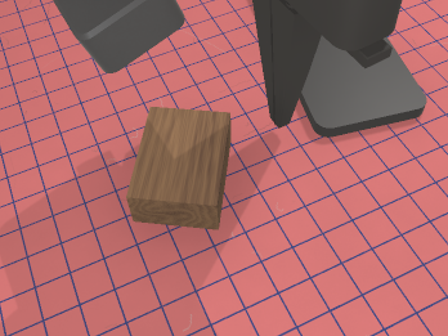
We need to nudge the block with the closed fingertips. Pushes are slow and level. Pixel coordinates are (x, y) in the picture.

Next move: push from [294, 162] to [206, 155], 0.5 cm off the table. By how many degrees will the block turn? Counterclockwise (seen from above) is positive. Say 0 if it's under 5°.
23
